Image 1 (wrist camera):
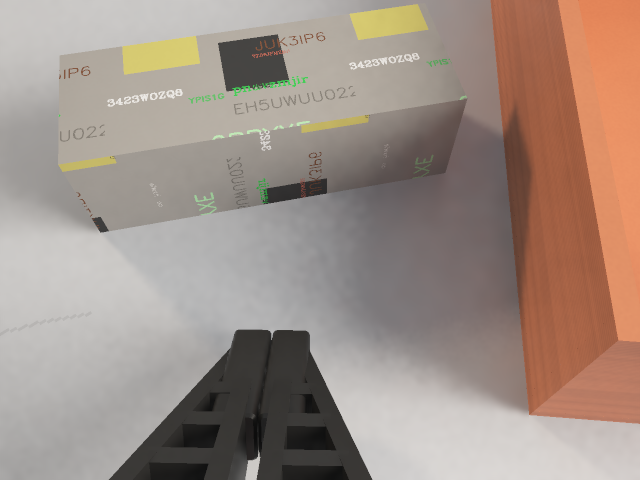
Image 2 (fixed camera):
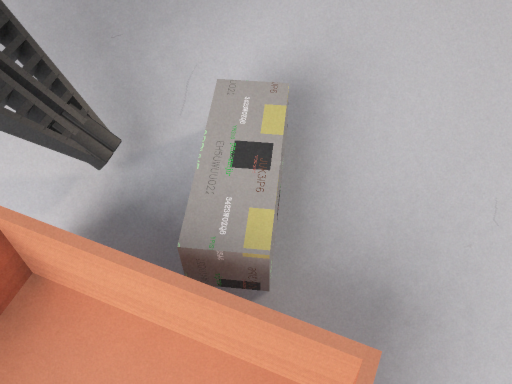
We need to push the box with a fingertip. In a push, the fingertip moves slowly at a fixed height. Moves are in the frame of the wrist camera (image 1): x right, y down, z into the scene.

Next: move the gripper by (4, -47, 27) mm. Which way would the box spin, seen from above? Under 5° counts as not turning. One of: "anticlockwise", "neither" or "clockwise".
anticlockwise

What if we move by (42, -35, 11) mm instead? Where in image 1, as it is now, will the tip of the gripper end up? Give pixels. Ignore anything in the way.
(475, 174)

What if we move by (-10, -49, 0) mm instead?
(218, 93)
